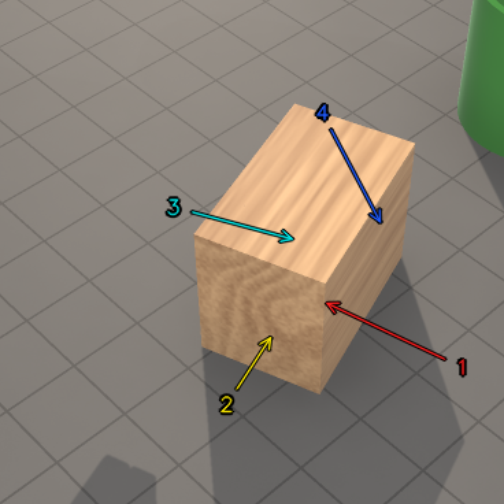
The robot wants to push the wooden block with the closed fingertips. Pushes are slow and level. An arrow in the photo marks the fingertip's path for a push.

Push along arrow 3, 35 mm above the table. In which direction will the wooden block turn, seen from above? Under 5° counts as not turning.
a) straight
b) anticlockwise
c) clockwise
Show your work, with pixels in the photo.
The push goes from (192, 212) to (292, 239).
In the photo, it goes mostly right.
The center of mass is at (306, 246). Projected to the push's height, it's at (307, 242).
The push's line passes through the center of mass.
Pushing right, through the center of mass, slides it with almost no turn.
Answer: a
